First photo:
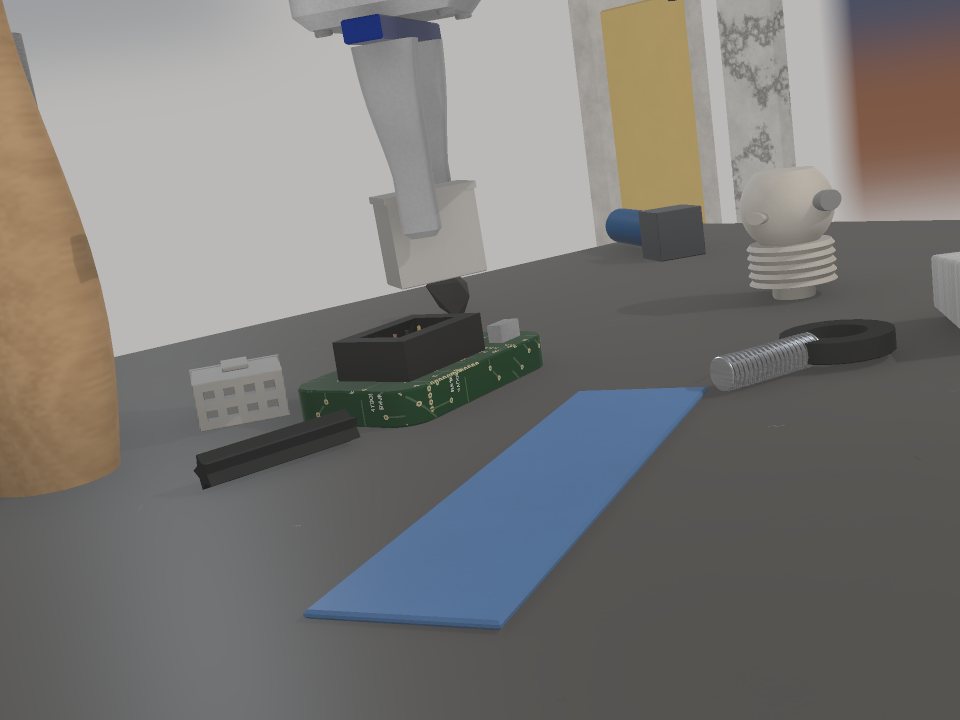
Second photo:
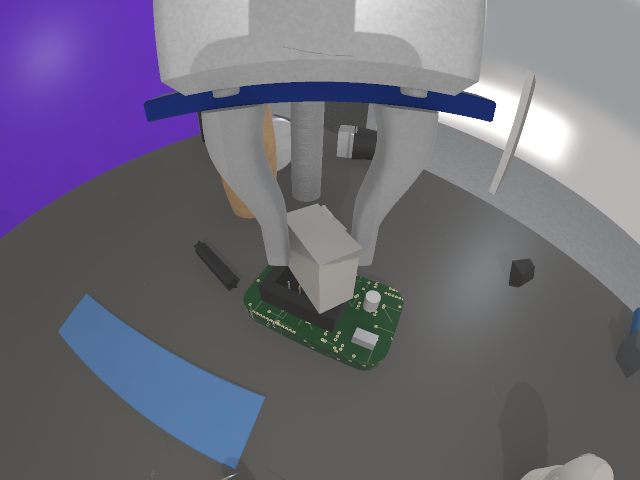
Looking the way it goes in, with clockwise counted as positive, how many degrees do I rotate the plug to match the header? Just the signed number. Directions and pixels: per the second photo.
-35

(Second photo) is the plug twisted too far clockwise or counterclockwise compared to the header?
clockwise

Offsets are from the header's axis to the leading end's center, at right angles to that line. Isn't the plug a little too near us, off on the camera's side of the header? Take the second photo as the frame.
Yes

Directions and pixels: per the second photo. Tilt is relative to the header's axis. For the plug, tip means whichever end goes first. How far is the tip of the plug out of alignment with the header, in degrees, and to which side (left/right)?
2 degrees, right

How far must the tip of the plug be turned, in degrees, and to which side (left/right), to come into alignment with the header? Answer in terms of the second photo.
2 degrees, left

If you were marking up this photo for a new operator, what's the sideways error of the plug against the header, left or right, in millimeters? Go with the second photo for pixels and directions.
Right, 4.5 mm

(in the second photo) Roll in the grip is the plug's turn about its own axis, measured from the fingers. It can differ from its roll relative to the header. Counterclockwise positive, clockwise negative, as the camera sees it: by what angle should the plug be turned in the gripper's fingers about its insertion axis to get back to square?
-29°

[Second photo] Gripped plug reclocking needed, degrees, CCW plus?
-29°

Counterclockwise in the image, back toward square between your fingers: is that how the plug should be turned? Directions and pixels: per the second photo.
No
